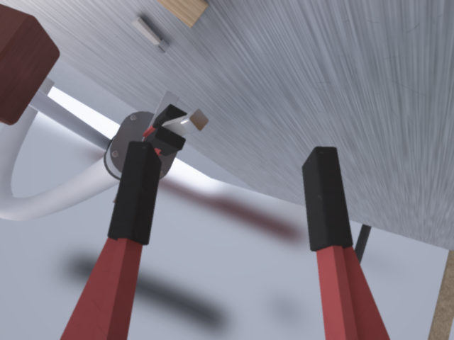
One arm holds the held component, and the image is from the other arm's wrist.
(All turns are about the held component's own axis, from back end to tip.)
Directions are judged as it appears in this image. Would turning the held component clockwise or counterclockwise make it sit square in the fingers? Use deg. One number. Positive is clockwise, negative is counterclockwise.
-18
